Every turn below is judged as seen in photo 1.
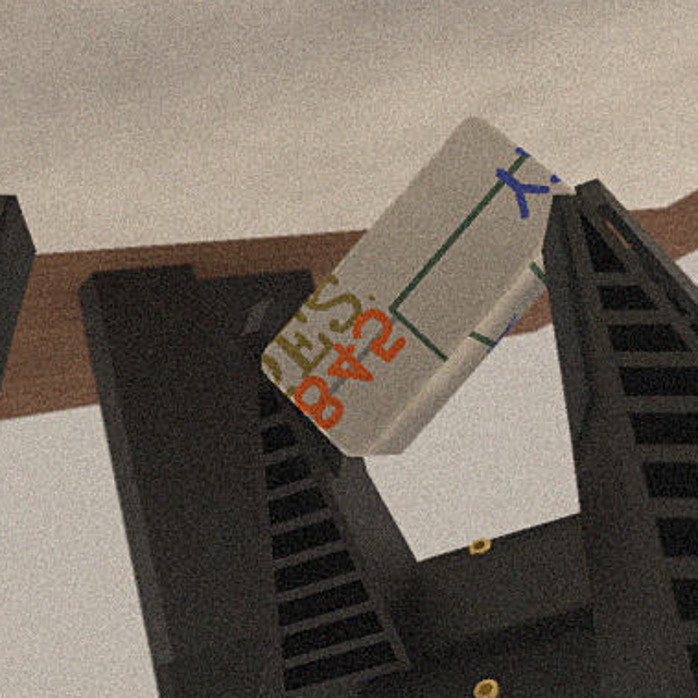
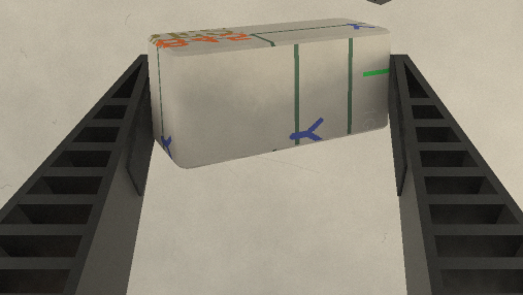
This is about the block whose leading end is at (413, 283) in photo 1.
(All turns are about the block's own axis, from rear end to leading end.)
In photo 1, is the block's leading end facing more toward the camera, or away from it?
toward
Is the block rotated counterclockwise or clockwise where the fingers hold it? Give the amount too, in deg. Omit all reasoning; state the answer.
counterclockwise, 29.7°
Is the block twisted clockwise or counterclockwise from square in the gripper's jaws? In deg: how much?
counterclockwise, 29.7°
